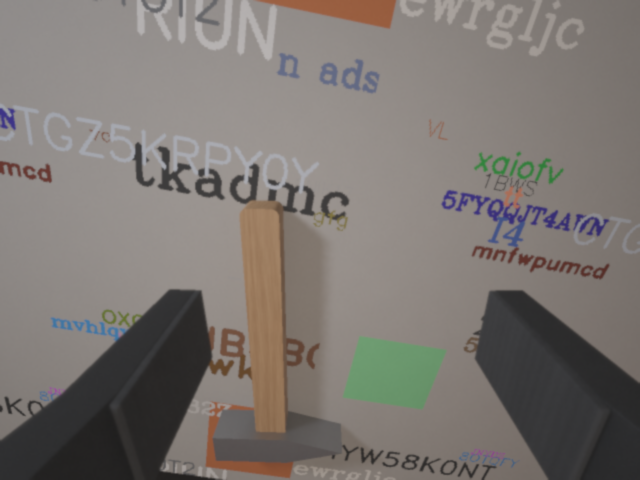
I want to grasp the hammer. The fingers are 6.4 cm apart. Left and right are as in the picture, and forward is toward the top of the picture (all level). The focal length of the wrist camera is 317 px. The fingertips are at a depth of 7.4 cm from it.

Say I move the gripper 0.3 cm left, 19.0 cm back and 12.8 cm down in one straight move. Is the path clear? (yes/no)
no

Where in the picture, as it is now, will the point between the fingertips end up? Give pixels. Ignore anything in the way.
(325, 420)

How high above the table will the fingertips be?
-1.2 cm

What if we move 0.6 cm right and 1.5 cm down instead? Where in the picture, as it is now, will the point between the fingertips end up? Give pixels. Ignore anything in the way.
(361, 291)

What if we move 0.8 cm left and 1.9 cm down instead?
(313, 285)
